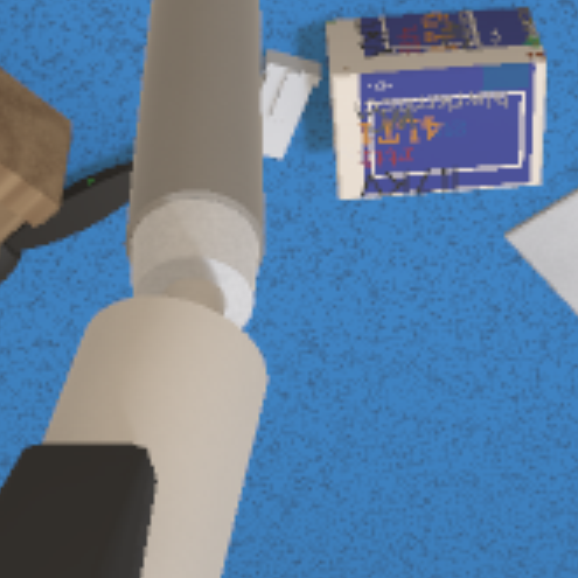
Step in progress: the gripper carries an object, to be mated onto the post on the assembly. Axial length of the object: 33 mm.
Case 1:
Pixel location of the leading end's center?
(174, 363)

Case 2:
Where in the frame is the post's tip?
(192, 341)

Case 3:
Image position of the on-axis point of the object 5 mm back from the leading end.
(162, 402)

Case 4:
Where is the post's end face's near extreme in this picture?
(192, 326)

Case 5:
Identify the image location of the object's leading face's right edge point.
(267, 380)

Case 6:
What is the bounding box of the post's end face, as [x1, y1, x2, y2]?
[171, 326, 212, 356]

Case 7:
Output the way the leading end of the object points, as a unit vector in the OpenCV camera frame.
[0.10, -0.71, 0.70]

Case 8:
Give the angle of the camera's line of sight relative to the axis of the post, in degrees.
44 degrees

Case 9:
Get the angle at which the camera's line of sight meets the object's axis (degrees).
48 degrees

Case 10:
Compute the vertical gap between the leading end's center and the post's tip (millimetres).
5 mm

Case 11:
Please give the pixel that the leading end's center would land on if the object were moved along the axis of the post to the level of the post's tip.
(175, 325)

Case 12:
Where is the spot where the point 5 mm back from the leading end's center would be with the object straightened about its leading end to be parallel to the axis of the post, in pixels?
(173, 401)

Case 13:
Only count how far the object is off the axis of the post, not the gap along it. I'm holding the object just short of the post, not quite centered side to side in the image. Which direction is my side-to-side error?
Leftward.

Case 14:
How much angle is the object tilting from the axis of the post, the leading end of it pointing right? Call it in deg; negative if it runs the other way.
12

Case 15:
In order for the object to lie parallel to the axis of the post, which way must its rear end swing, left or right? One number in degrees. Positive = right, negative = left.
12

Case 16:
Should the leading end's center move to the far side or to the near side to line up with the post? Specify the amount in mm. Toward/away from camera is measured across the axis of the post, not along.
Far side, 2 mm

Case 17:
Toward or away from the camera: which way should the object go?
Away from the camera

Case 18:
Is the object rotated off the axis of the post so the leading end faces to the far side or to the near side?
Near side

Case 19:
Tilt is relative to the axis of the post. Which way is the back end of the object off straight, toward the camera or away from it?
Away from the camera, by 3°.

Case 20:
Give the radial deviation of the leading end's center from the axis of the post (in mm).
3 mm
